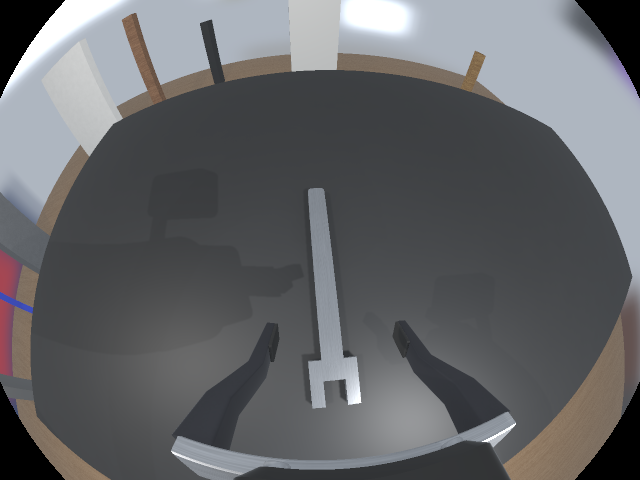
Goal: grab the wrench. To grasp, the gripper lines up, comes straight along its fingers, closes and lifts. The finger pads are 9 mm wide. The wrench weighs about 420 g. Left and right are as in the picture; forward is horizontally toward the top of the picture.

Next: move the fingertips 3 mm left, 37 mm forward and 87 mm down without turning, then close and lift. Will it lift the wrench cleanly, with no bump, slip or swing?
Yes

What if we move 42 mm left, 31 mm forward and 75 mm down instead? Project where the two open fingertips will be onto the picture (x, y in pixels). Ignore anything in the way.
[246, 298] and [310, 300]

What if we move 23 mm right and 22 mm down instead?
[326, 334] and [416, 328]

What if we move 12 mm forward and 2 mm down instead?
[280, 307] and [390, 306]

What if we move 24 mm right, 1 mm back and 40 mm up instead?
[340, 328] and [487, 311]
